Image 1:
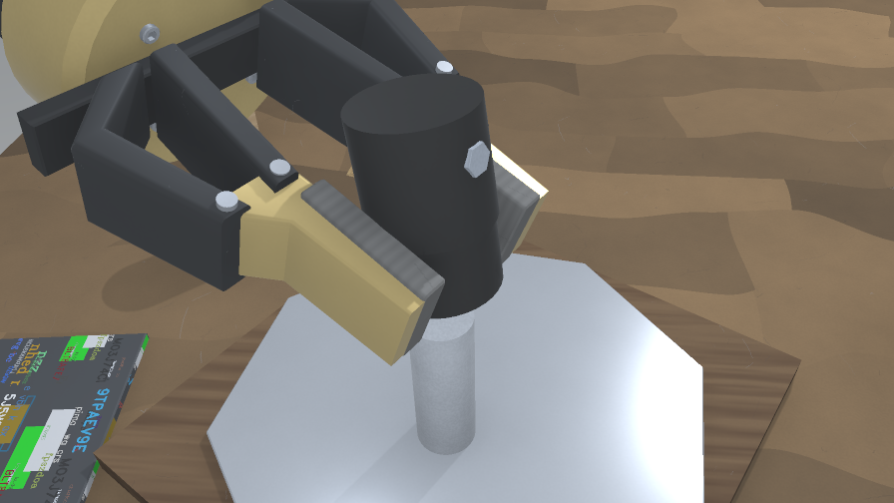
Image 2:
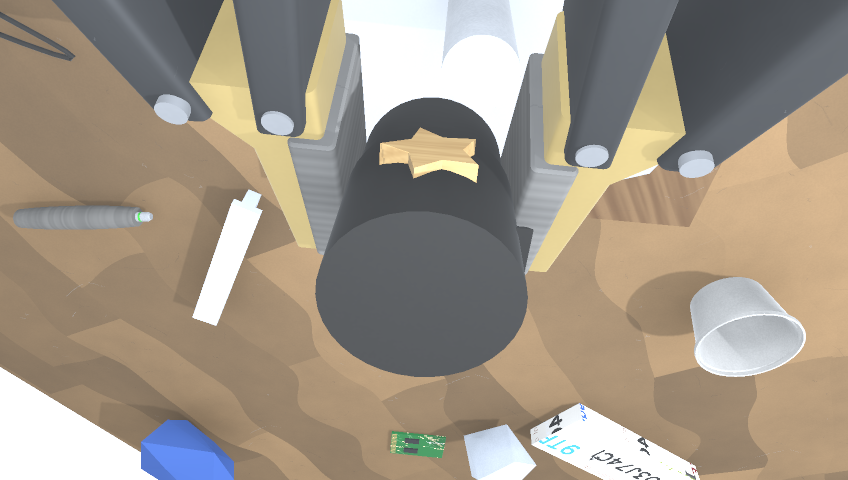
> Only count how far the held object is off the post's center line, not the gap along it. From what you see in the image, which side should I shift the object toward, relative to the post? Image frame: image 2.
The right
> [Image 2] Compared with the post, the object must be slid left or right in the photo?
Right
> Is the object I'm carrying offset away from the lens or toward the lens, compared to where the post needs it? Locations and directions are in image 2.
It's offset away from the lens.
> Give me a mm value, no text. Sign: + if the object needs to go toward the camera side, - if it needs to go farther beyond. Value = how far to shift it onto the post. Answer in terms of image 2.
9.4
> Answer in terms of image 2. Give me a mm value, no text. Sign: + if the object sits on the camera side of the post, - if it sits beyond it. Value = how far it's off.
-9.4
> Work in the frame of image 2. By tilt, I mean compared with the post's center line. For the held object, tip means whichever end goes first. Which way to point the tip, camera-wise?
Toward the camera.
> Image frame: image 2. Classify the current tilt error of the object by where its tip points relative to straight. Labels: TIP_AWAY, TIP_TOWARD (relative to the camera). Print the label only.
TIP_AWAY
